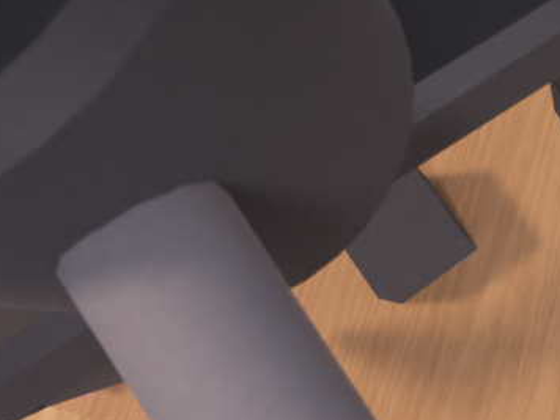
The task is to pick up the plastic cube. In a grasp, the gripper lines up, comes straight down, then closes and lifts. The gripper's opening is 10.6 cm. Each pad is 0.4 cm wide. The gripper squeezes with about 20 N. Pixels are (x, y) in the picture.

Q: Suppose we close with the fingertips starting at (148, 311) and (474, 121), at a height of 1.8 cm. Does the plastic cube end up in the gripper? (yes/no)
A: no
